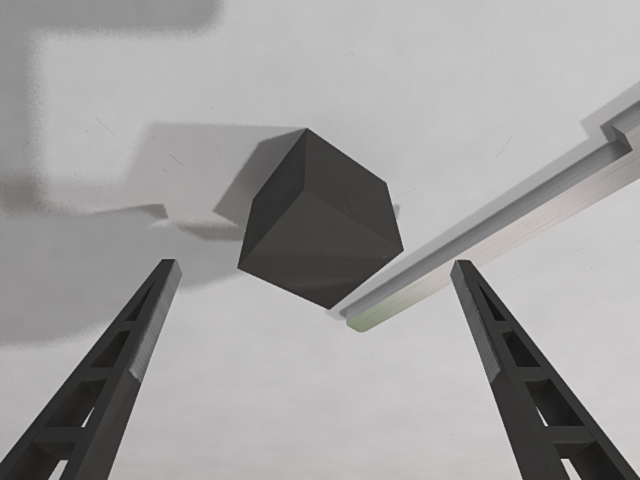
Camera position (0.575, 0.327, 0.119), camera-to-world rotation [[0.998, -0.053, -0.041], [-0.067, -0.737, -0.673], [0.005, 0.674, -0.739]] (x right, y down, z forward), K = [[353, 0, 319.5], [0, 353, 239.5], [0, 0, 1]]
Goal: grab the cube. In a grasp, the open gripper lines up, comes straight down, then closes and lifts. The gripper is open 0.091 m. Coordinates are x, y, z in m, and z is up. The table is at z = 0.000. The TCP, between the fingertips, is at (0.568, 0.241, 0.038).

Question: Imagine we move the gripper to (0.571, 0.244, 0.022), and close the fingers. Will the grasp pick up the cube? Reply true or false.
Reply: true

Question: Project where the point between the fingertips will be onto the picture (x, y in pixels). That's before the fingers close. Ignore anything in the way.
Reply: (324, 228)
